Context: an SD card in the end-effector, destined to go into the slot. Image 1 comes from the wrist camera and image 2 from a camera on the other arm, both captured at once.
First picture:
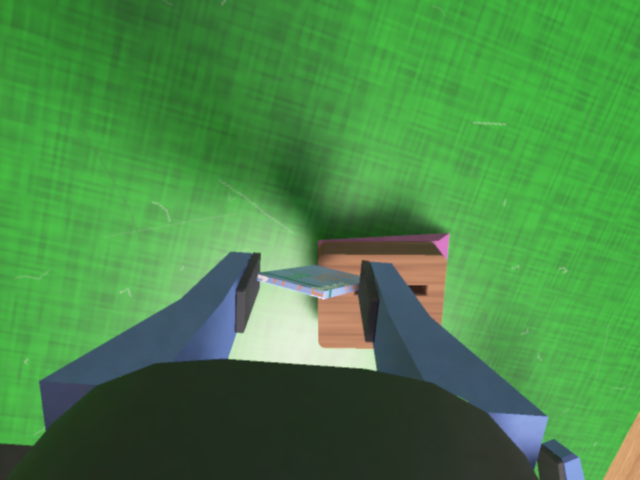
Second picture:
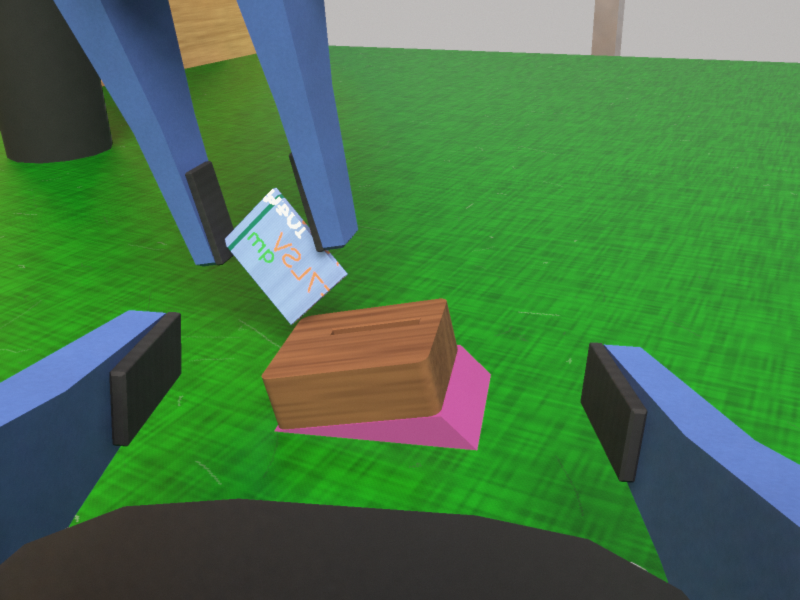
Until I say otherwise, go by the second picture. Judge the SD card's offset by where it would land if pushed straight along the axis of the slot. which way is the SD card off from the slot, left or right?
left
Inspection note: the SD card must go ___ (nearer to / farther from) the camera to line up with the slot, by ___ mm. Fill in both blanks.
Nearer to, 13.9 mm
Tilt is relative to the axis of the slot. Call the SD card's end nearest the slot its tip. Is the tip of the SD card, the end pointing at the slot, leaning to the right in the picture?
Yes
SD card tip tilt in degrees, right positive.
23
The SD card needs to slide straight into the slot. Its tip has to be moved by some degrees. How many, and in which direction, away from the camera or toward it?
26 degrees, away from the camera.
